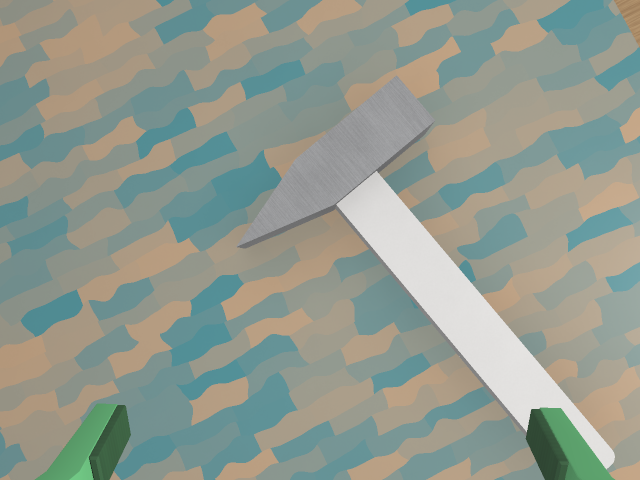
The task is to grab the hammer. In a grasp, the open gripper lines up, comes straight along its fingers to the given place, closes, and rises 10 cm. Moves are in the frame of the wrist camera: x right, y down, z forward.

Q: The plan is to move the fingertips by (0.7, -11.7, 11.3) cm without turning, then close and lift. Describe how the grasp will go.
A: It slips out as the fingers close.

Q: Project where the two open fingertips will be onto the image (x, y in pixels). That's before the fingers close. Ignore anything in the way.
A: (232, 79) and (445, 79)

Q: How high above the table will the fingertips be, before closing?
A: 2.7 cm
